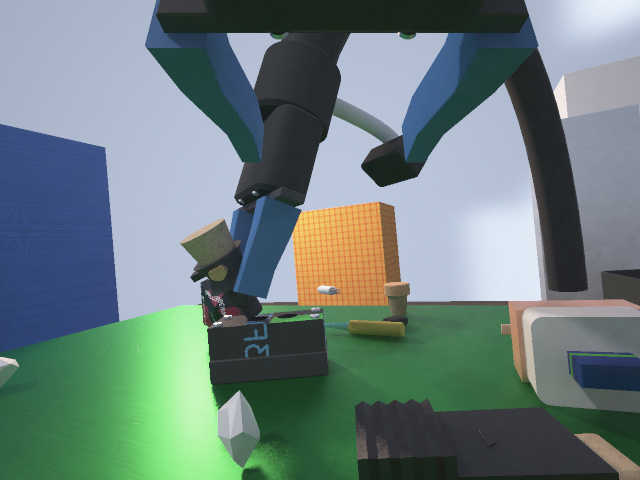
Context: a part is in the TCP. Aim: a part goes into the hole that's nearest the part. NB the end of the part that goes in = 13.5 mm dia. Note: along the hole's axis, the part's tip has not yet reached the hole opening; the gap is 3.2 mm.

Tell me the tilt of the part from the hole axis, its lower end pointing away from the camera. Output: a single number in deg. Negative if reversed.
+15

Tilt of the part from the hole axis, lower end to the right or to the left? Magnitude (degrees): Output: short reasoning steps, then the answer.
Lower end at (254, 312)
50 mm back along its center line: (217, 255)
If it were straight, that would be at (248, 243)
The difference has a component of 31.0 px to the left
At about 1.47 px/mm, that's 31.0 / 1.47 = 21.1 mm
Its tail end leans asin(21.1 / 50) = 25° that way, so its lower end points to the right
Answer: right, 25 deg

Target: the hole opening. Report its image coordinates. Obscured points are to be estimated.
(258, 318)

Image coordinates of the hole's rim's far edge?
(257, 316)

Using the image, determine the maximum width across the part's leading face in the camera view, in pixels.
18 px

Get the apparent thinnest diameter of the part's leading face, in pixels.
7 px

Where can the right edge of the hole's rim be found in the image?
(268, 317)

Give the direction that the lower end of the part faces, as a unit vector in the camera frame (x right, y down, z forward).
[0.44, 0.85, 0.30]

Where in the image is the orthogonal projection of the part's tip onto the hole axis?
(257, 314)

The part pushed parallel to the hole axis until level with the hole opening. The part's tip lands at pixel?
(255, 317)
